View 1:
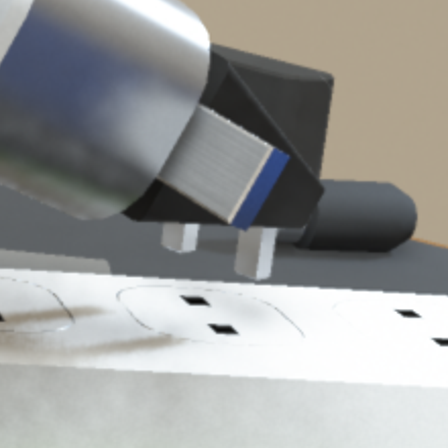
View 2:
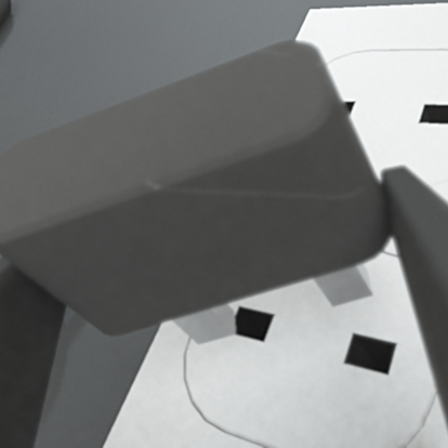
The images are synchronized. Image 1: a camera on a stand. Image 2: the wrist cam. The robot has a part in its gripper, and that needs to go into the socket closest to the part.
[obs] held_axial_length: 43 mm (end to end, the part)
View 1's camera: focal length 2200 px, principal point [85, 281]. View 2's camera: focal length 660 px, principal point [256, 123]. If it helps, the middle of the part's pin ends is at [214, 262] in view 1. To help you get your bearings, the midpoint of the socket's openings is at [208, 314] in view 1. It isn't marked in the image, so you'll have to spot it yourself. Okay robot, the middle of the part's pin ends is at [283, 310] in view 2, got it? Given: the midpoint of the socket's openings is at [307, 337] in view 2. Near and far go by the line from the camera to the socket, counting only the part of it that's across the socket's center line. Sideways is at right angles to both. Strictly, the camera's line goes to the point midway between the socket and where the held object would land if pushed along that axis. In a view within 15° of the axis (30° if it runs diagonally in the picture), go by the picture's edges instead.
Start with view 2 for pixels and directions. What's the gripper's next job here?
Roll the part 28.6° clockwise, as seen from its back end. Then push it straight in.
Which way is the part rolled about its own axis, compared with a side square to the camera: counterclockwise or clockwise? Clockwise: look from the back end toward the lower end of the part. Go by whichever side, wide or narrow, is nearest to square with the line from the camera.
Clockwise
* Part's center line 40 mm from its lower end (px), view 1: [240, 71]
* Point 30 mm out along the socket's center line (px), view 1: [228, 174]
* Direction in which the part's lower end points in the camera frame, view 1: [-0.12, 0.96, 0.24]
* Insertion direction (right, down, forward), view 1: [-0.12, 0.96, 0.24]
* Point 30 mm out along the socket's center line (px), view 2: [233, 245]
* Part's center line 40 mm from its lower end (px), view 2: [155, 153]
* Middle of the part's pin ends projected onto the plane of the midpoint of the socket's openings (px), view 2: [307, 340]
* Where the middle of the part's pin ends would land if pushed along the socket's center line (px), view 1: [207, 314]
